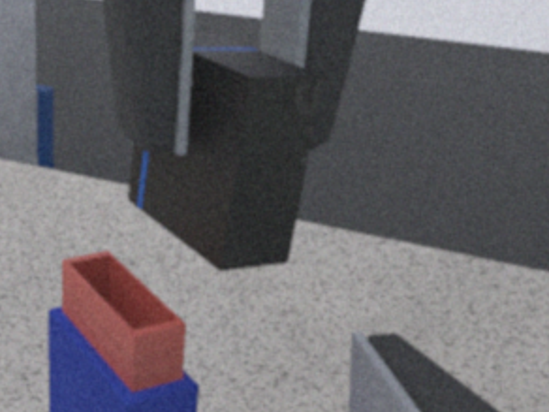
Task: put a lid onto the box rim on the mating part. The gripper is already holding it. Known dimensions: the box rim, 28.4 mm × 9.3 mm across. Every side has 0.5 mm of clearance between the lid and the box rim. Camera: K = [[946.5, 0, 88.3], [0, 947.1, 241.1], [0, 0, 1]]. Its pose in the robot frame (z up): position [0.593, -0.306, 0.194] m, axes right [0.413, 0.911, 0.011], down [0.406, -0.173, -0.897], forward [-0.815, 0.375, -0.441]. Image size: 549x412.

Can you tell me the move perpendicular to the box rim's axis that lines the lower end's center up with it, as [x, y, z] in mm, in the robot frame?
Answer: [7.4, -20.2, 0.0]

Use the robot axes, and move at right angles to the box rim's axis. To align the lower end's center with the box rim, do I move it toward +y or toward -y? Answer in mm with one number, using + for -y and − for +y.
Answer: 20.2

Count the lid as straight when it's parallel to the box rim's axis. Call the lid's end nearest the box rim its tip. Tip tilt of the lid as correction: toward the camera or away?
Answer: As correction, the tip should be tilted 4° away from the camera.

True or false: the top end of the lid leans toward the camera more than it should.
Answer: False

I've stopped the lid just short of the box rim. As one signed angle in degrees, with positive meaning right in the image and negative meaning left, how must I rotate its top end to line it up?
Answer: -4°

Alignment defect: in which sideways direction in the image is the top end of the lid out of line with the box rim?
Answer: Right

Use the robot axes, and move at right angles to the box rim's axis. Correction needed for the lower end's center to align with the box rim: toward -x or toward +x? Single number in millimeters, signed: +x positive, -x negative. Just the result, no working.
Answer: 7.4

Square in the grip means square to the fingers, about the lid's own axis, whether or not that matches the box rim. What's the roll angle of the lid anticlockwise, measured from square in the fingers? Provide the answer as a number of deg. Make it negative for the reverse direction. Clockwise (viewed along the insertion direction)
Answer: 13

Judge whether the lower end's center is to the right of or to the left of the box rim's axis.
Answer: Right

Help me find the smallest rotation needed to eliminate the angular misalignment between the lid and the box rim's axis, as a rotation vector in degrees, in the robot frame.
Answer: [6, 1, 0]

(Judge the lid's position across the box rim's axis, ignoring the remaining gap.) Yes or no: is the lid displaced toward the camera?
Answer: No

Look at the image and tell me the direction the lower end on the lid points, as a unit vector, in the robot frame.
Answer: [0.02, -0.10, -1.00]

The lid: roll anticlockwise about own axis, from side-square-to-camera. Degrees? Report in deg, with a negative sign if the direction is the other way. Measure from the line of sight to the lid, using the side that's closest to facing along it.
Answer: 35
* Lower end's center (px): (202, 230)
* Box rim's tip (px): (120, 289)
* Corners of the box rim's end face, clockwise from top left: (61, 259), (108, 250), (186, 323), (134, 336)
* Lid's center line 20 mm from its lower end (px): (218, 124)
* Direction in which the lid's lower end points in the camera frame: [-0.09, 0.92, 0.39]
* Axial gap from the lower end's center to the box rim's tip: 4.1 mm
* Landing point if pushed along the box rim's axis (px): (201, 250)
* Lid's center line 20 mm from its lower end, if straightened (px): (210, 126)
